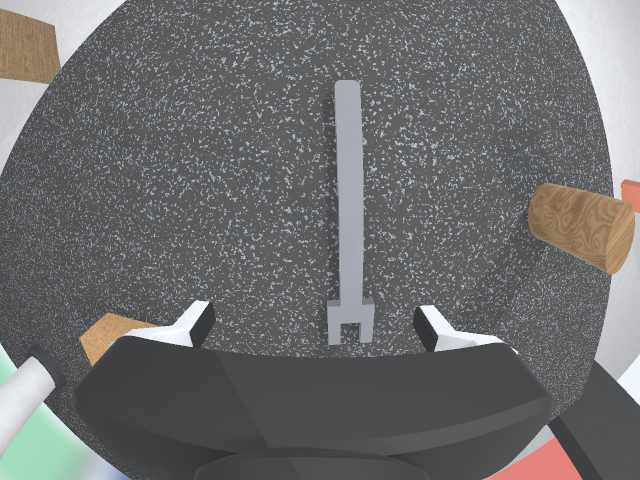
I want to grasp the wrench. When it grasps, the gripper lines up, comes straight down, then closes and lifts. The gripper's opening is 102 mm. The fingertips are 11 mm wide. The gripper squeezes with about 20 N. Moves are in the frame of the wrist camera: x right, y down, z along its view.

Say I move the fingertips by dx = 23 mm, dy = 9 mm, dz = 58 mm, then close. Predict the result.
It's held firmly, and lifts cleanly.

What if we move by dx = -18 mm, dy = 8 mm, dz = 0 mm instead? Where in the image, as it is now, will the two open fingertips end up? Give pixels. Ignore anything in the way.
(185, 323) and (378, 332)
